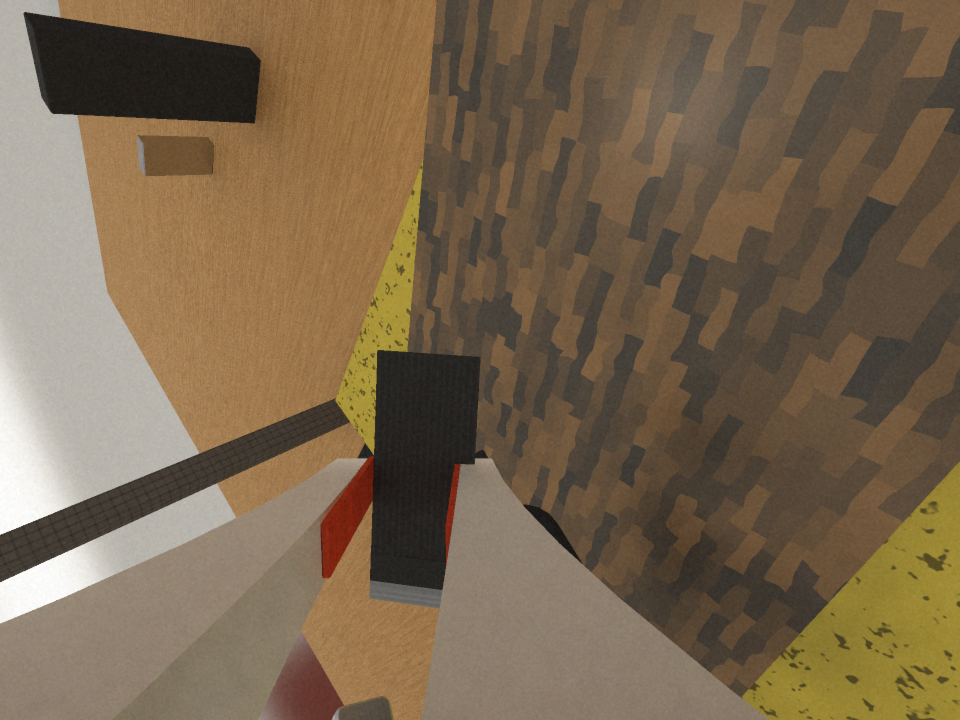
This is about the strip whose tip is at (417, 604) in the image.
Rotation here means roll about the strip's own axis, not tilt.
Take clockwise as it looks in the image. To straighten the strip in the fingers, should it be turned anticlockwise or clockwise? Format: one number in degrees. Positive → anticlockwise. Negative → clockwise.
8
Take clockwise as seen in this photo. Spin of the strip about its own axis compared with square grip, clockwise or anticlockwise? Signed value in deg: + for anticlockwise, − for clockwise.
-8
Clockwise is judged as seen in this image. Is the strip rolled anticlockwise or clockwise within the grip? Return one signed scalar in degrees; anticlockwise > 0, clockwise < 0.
-8
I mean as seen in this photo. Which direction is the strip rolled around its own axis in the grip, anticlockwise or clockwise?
Clockwise
